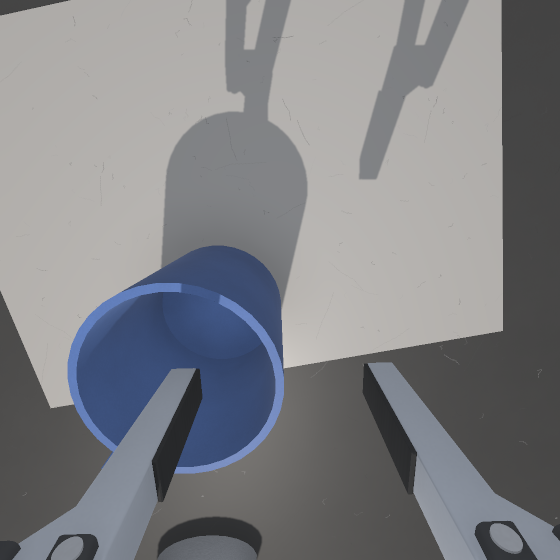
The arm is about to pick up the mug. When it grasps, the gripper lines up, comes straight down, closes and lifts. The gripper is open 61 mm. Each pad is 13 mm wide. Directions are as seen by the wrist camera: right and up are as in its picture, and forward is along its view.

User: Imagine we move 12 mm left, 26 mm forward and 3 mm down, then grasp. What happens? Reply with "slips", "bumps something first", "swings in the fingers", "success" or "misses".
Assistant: success

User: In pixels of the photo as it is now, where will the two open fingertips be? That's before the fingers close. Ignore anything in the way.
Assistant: [189, 370] and [321, 366]

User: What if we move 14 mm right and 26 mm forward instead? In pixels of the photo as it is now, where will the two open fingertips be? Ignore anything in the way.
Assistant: [246, 364] and [379, 360]
